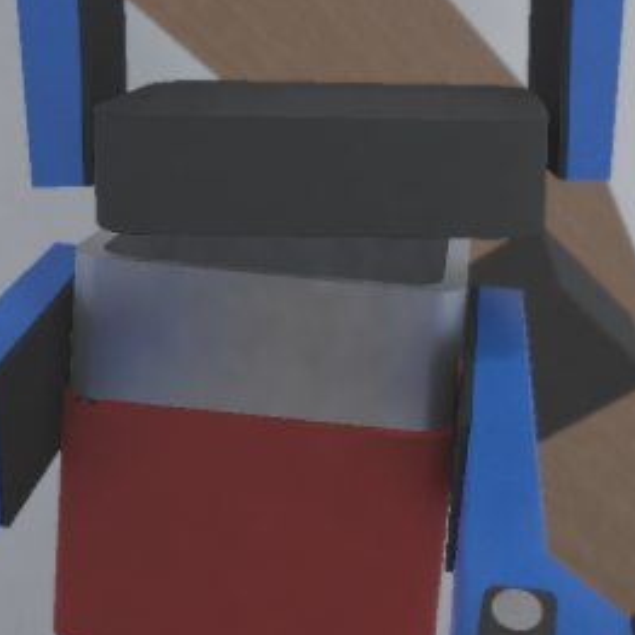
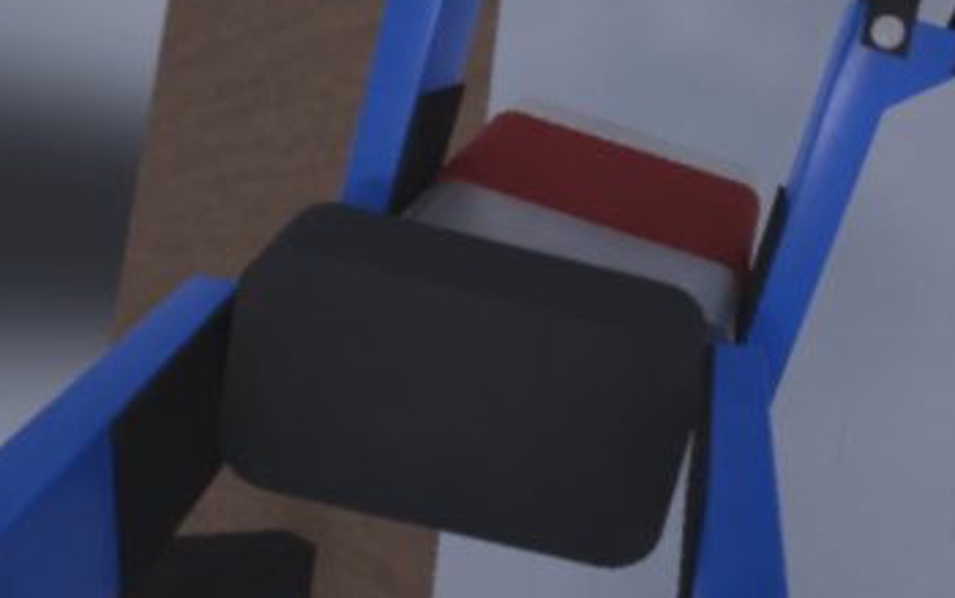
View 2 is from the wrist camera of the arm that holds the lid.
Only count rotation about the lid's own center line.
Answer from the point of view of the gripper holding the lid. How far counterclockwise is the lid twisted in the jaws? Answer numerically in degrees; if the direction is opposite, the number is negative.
-7

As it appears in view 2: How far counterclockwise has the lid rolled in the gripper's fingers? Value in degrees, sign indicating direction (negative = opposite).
-7
